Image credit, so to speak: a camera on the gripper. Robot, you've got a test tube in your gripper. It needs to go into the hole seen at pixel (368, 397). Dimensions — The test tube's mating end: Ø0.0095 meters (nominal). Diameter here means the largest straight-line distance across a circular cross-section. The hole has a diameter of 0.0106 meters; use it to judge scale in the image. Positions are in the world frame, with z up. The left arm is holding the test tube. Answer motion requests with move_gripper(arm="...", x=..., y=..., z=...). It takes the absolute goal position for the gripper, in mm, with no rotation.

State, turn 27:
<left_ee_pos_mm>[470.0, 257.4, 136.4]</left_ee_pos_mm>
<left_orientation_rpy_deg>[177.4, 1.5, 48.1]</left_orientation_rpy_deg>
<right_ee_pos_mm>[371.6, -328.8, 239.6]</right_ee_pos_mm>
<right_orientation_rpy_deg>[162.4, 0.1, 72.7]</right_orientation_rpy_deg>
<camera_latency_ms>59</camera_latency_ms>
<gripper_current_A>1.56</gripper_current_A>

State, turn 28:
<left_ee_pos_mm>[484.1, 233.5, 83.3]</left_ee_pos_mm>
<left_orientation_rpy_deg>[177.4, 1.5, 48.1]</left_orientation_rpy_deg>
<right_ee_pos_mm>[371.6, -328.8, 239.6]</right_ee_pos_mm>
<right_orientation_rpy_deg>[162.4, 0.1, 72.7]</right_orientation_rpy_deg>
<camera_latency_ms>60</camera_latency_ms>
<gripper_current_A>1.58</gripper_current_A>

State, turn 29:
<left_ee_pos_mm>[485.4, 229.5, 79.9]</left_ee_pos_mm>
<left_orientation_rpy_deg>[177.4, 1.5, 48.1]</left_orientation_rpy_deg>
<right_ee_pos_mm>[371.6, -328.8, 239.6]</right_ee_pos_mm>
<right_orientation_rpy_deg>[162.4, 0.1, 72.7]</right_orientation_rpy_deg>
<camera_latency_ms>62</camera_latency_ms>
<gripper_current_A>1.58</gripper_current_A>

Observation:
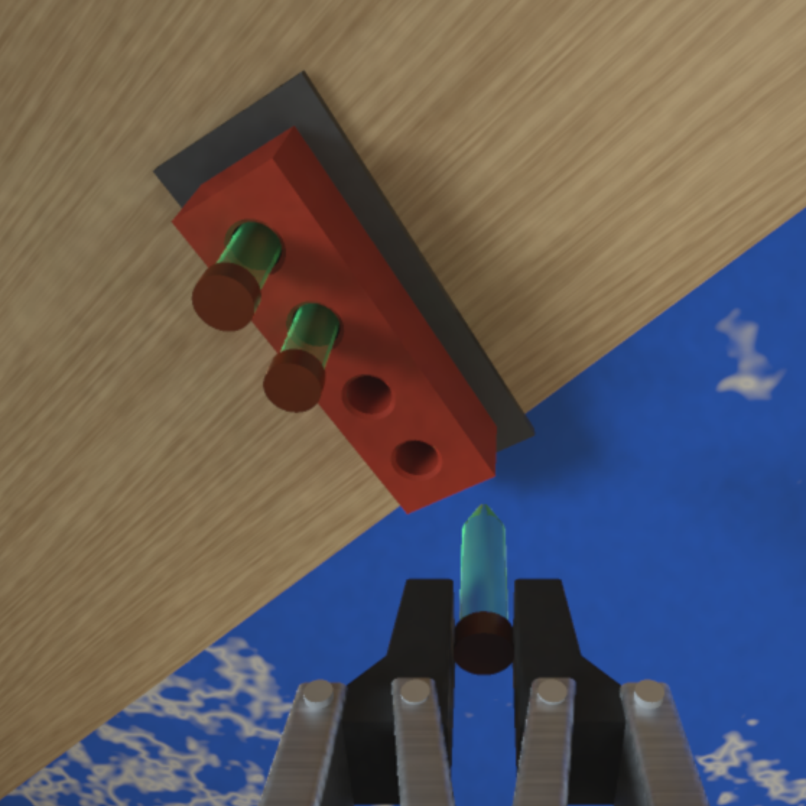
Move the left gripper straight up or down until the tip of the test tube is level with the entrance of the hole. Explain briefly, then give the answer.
Now at [485.4, 229.5, 79.9]
Move by [0.0, 0.0, -17.7]
x: 485.4 + 0.0 = 485.4
y: 229.5 + 0.0 = 229.5
z: 79.9 - 17.7 = 62.2
Answer: move_gripper(arm="left", x=485.4, y=229.5, z=62.2)
